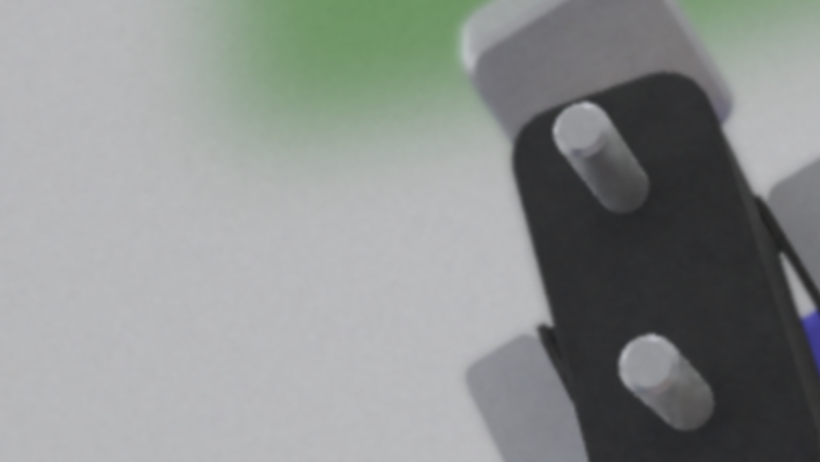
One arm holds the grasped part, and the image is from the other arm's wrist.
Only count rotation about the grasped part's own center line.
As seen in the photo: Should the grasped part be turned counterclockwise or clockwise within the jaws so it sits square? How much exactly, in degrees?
12 degrees counterclockwise
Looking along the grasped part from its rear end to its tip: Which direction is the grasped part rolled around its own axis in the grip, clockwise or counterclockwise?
counterclockwise
